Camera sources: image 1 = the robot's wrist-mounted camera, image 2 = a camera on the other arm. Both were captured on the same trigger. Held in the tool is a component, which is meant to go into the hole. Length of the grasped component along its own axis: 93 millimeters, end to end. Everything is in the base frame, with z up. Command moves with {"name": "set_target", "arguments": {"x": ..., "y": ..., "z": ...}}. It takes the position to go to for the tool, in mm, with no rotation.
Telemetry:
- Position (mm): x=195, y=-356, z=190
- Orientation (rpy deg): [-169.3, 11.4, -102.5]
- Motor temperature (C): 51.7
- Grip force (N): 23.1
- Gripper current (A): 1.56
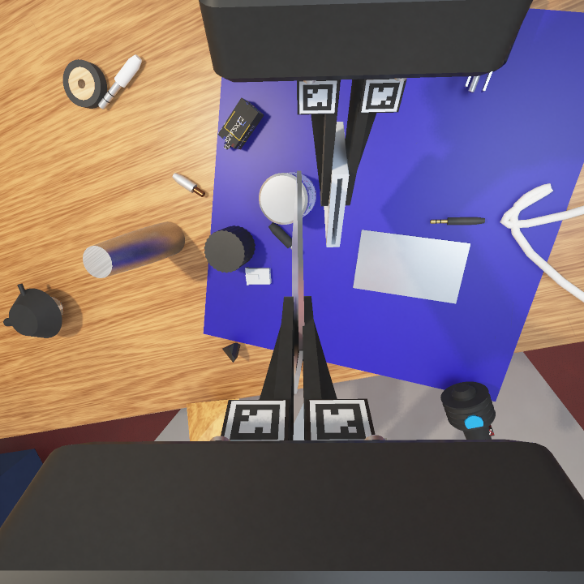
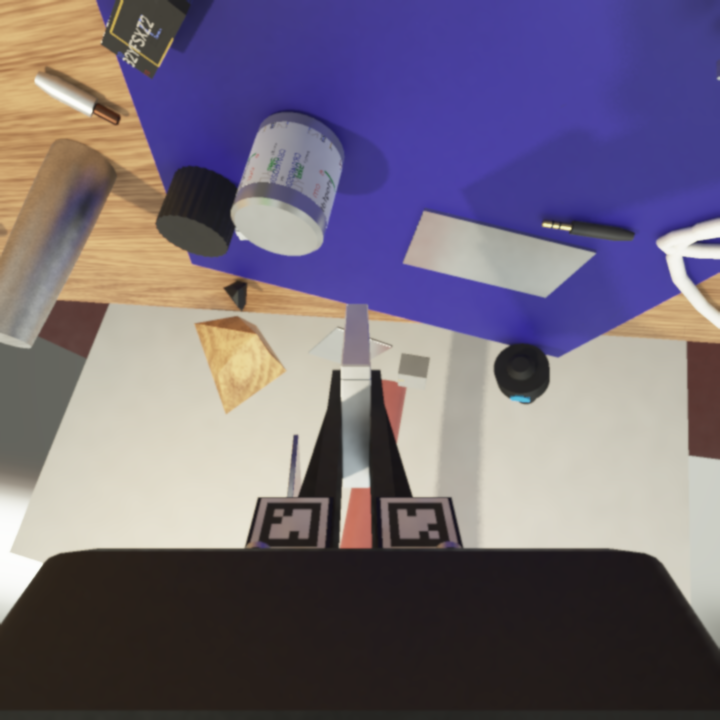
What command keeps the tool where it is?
{"name": "set_target", "arguments": {"x": 195, "y": -356, "z": 190}}
